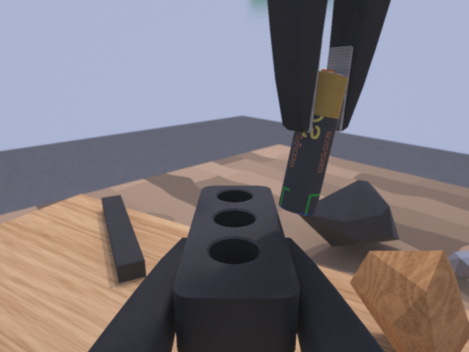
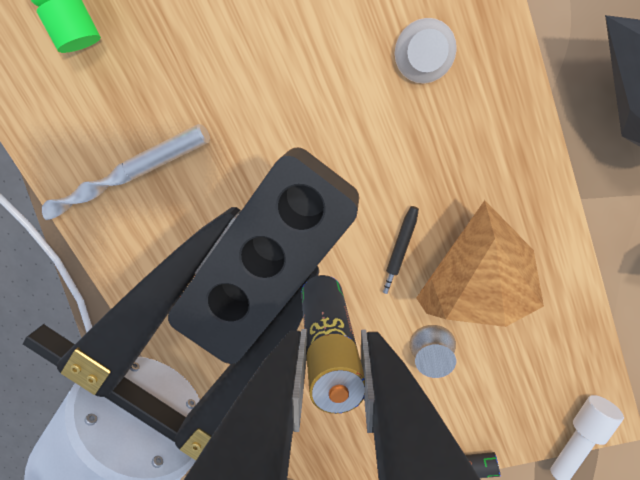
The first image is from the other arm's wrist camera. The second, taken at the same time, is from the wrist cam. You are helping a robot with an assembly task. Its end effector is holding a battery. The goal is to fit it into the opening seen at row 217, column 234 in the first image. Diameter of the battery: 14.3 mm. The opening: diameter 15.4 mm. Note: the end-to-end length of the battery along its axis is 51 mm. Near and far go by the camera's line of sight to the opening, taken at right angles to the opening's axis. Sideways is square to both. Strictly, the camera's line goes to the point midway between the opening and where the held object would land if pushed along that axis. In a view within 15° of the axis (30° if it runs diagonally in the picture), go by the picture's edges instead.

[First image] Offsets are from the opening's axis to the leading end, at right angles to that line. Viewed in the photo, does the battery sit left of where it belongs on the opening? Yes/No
No
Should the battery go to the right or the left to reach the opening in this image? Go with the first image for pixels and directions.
The left
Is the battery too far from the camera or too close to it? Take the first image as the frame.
Too far from the camera, by 5.8 mm.
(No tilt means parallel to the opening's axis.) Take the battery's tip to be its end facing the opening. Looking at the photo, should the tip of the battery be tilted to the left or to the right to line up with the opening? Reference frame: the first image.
To the right.
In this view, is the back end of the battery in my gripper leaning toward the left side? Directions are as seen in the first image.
No
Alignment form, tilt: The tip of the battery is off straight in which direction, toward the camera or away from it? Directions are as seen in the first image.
The tip is off straight by 6° toward the camera.
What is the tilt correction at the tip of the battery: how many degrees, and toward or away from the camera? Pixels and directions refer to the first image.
6° away from the camera
